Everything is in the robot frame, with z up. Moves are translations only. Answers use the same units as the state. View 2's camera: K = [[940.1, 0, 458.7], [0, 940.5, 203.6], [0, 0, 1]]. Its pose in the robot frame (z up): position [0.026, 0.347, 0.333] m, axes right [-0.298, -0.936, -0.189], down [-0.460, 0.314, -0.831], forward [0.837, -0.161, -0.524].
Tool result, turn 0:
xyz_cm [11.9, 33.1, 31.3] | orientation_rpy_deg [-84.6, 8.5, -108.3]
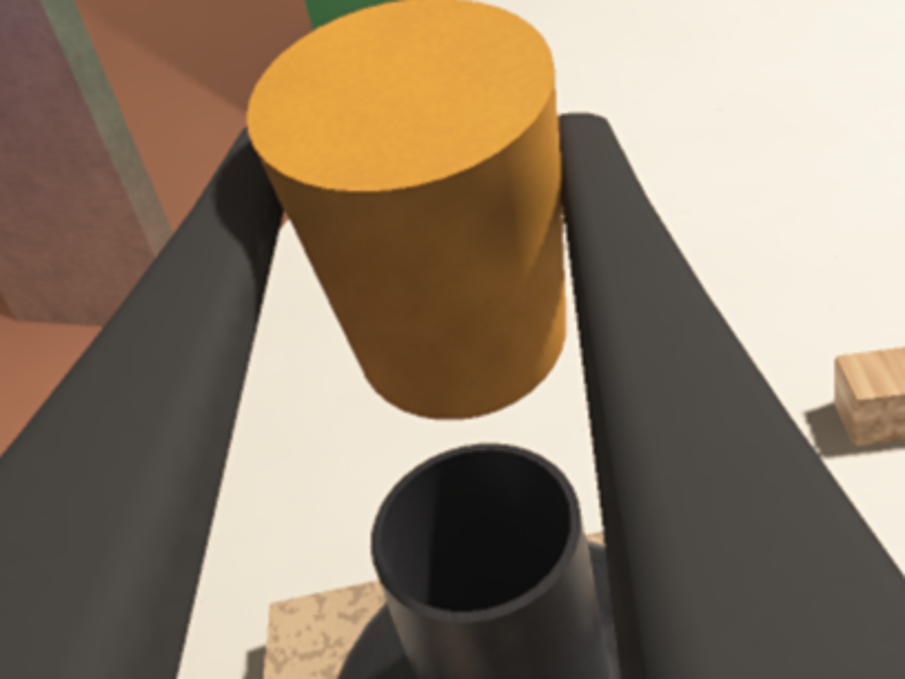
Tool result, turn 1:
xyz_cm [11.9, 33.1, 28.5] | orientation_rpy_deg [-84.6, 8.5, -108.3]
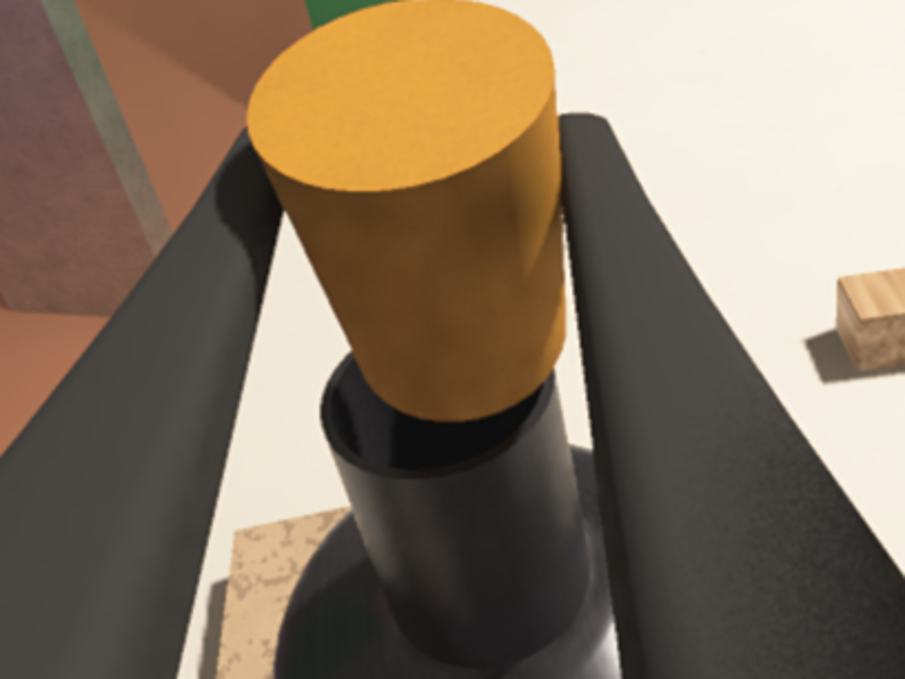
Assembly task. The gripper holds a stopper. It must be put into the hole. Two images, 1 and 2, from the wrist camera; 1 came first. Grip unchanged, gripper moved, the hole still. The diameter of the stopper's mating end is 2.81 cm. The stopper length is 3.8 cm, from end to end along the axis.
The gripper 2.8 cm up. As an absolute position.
[11.9, 33.1, 31.3]

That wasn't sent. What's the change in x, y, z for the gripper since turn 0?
[0.0, 0.0, -2.8]

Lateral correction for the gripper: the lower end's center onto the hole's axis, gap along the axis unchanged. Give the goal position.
[12.3, 33.5, 28.5]
